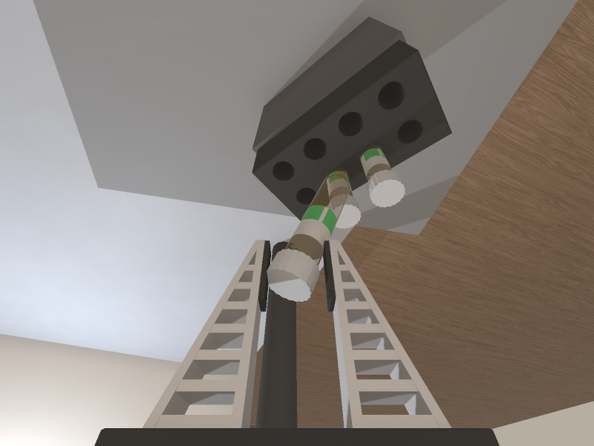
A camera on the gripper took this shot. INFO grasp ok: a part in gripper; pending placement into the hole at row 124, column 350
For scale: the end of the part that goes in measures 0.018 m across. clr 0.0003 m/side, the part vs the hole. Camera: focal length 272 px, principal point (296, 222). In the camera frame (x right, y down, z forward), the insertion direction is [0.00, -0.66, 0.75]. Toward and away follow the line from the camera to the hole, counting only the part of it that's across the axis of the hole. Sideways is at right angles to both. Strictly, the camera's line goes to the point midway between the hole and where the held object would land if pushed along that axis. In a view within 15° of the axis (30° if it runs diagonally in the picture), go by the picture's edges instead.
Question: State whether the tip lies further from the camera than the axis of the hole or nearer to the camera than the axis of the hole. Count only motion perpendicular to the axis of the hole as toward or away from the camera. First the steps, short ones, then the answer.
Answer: Tip at (342, 174), hole at (350, 124)
Gap along the axis ≈ 40.1 mm
Pushed straight in, it lands at (336, 147)
Its miss has a component of 16.4 px further from the camera
Scale that way ≈ 1.22 px/mm
Offset = 16.4 / 1.22 = 13.4 mm
=> further
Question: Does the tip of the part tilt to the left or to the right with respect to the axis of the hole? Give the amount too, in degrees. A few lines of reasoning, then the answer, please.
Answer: Tip at (342, 174)
50 mm back along its center line: (319, 221)
If it were straight, that would be at (354, 223)
The difference has a component of 33.2 px to the left
At about 1.85 px/mm, that's 33.2 / 1.85 = 17.9 mm
Its rear end leans asin(17.9 / 50) = 21° that way, so its tip points to the right
=> 21° right
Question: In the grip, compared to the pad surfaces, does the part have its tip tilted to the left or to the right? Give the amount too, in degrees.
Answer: 22° right
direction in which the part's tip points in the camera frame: [0.37, -0.64, 0.67]
